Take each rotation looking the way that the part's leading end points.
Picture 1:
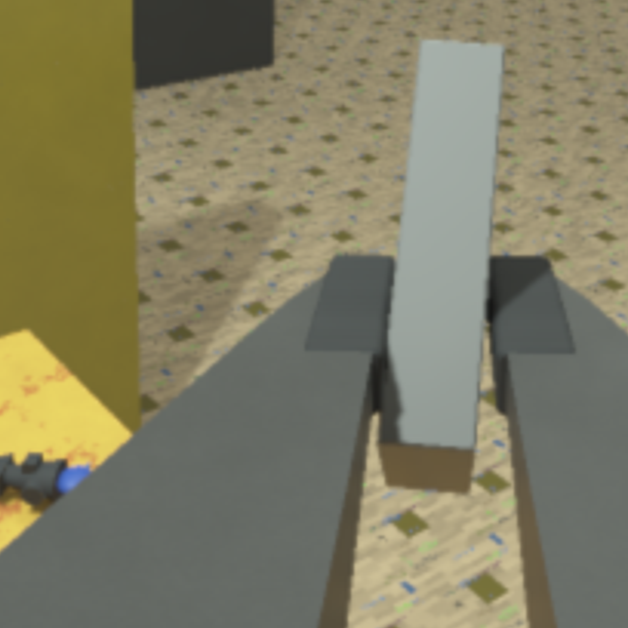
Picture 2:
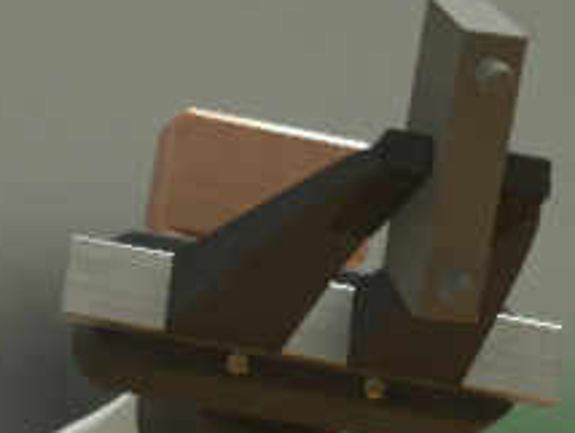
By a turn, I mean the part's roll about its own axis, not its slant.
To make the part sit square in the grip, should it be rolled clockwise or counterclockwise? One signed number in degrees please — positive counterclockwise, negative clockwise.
+4.6

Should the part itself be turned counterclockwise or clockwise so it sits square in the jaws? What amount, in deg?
4.6° counterclockwise
